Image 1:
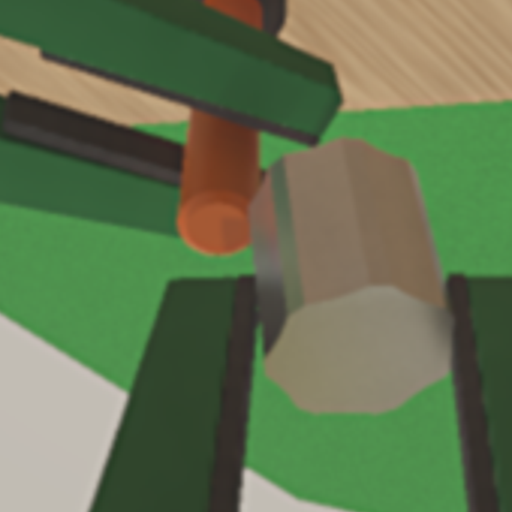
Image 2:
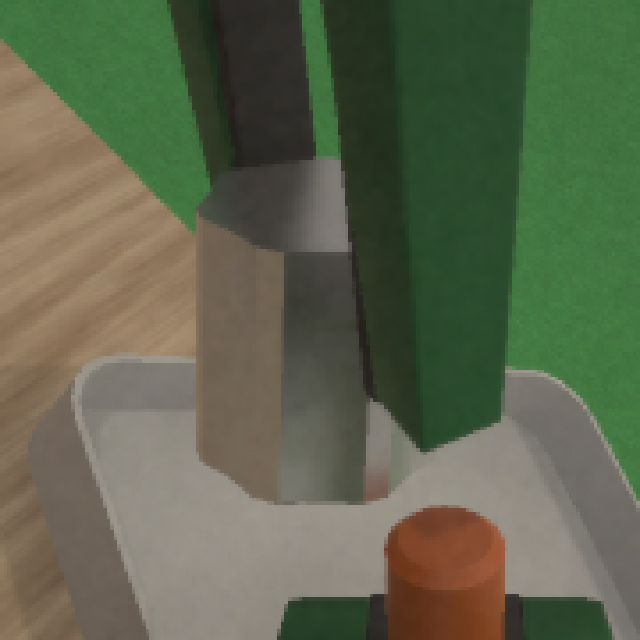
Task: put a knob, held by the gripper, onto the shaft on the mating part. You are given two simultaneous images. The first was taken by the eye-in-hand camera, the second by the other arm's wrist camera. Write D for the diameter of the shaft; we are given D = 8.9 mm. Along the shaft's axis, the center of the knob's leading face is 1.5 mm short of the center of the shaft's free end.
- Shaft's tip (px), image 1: [218, 229]
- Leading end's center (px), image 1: [334, 201]
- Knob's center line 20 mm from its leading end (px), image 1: [362, 353]
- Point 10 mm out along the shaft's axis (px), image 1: [214, 291]
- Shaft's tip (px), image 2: [445, 537]
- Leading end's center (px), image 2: [315, 443]
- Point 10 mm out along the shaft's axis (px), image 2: [445, 430]
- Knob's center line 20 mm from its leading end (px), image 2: [325, 205]
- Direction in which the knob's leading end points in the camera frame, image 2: [-0.06, 0.90, 0.43]
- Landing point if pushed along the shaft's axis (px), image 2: [316, 458]
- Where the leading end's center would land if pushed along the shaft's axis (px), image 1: [334, 192]

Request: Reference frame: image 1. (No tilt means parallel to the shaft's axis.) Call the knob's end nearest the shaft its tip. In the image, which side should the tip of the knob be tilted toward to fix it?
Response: Right

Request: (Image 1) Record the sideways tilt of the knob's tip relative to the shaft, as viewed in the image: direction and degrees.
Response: Left, 5°

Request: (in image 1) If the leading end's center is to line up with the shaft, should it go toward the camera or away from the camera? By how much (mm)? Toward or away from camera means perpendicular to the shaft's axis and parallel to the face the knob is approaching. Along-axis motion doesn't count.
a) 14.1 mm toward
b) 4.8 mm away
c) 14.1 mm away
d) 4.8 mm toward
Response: b

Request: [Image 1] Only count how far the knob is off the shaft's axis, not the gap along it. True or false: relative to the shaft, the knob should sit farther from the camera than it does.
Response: True

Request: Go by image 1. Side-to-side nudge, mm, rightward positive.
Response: -12.5 mm

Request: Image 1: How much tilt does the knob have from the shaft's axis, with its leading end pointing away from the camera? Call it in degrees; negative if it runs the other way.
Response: -7
